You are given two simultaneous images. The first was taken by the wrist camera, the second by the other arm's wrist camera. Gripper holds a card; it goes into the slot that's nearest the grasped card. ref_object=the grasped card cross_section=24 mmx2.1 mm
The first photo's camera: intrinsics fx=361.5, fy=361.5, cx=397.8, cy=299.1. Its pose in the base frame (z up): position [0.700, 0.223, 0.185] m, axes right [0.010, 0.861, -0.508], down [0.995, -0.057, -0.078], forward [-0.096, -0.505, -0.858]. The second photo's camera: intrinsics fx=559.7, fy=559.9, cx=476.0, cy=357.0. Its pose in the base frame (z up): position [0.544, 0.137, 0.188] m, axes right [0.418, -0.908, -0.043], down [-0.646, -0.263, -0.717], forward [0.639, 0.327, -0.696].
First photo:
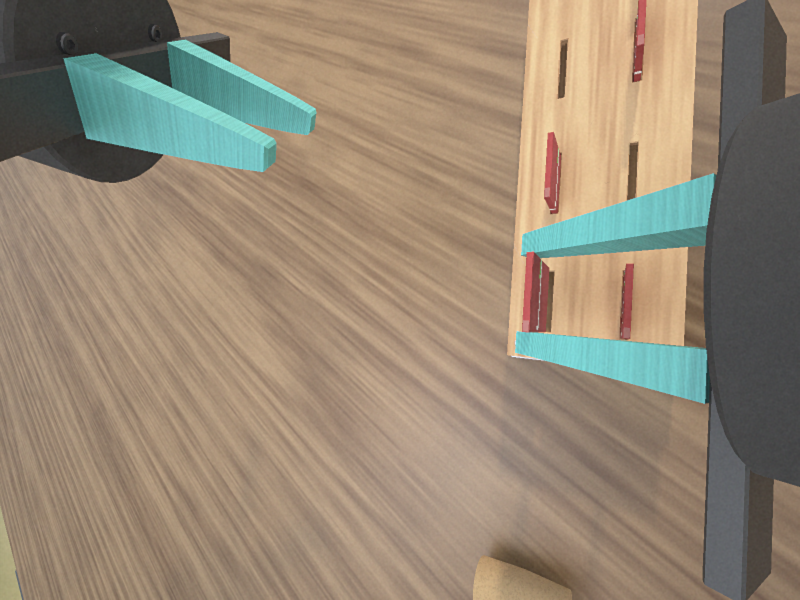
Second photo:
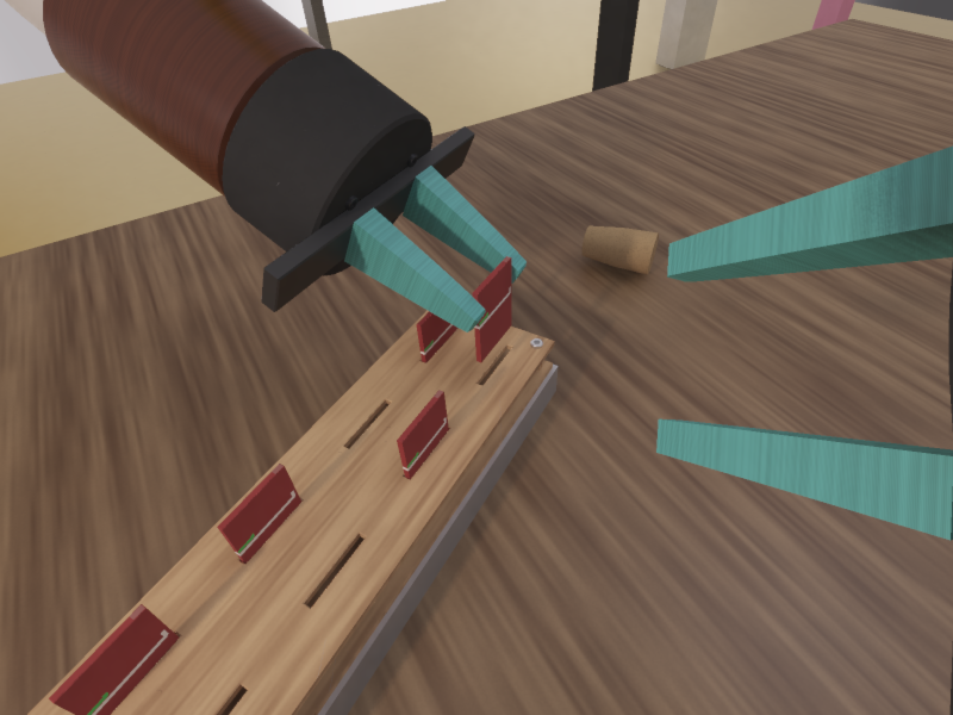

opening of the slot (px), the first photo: (549, 301)
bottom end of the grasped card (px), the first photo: (544, 300)
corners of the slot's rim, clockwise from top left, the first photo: (547, 270), (554, 270), (550, 332), (543, 332)
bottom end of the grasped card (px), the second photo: (494, 342)
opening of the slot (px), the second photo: (495, 364)
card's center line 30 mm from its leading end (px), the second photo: (492, 279)
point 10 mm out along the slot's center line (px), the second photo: (494, 345)
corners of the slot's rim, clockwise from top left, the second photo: (506, 344), (512, 346), (482, 385), (476, 382)
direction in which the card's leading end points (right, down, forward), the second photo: [0.05, 0.72, 0.69]
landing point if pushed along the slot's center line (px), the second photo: (495, 363)
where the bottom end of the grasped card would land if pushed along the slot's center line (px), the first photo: (549, 302)

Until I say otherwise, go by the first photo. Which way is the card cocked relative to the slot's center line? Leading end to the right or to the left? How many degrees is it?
0°
